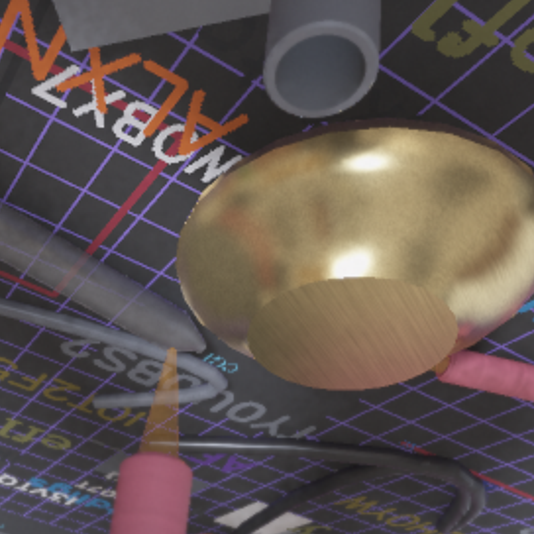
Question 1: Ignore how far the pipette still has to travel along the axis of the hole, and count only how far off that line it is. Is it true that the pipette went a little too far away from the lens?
Yes

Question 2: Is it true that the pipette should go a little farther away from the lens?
No

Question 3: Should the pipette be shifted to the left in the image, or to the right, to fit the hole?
It should be shifted to the right.

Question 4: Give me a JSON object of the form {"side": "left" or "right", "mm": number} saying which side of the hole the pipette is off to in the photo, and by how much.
{"side": "left", "mm": 15.7}
